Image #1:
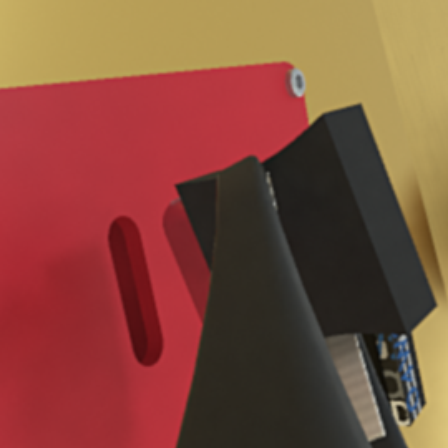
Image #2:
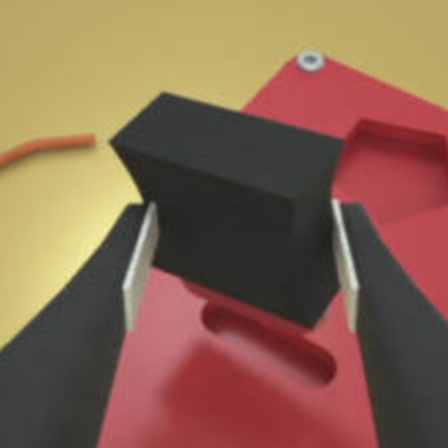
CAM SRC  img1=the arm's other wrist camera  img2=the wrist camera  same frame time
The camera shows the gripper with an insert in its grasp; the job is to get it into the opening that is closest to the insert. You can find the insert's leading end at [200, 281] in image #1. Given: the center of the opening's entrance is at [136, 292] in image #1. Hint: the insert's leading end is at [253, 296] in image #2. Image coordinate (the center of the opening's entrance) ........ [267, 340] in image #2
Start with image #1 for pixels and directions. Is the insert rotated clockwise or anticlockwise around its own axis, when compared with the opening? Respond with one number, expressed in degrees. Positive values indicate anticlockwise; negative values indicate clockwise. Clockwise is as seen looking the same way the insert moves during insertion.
1
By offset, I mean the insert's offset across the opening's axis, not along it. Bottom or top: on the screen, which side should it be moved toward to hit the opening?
bottom
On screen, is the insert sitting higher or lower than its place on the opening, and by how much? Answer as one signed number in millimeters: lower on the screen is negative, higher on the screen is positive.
+1 mm
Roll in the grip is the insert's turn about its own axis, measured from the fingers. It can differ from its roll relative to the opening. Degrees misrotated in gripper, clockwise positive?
+32°
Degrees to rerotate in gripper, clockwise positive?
-32°
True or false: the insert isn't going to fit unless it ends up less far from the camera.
False
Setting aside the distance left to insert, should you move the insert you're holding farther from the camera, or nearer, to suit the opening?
Farther
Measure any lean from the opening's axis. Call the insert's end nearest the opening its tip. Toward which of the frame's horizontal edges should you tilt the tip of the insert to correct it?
Toward the top edge
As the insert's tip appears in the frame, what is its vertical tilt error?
Tip tilted down
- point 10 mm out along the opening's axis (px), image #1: [178, 289]
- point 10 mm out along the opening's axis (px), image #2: [269, 312]
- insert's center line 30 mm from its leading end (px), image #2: [227, 163]
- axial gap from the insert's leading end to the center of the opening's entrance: 18 mm
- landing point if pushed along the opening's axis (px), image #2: [250, 347]
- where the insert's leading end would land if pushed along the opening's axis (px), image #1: [123, 287]
